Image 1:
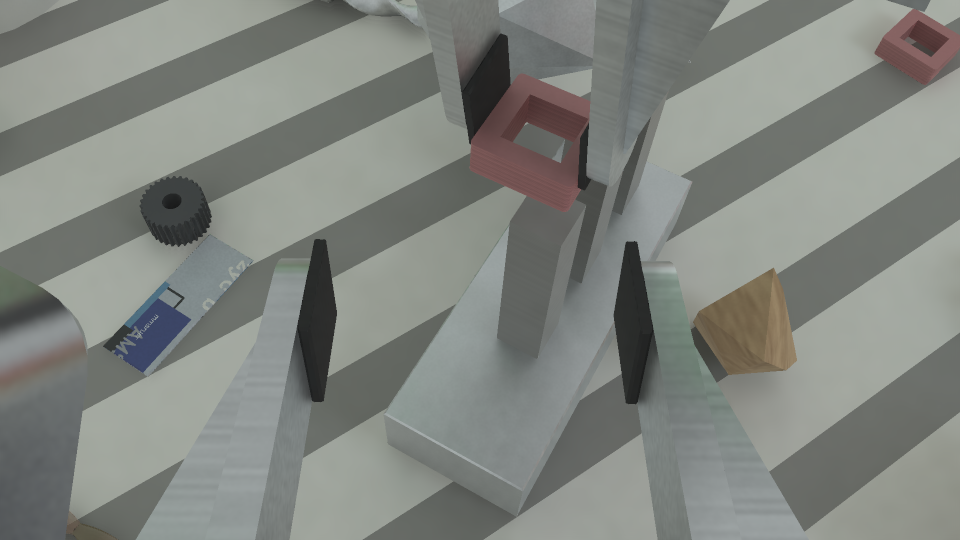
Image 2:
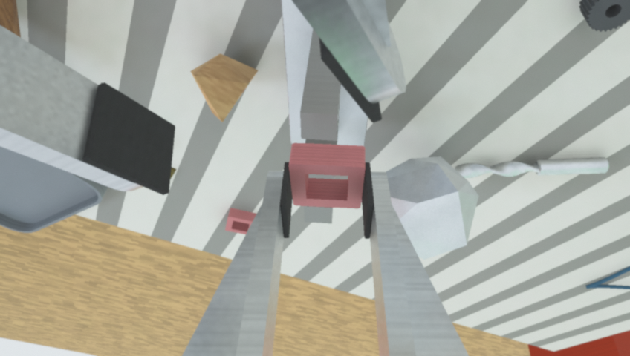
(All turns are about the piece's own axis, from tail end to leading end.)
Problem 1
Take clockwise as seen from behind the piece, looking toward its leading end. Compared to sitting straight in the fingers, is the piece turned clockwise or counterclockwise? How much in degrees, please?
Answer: 0°

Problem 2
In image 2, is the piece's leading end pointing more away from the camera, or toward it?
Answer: away
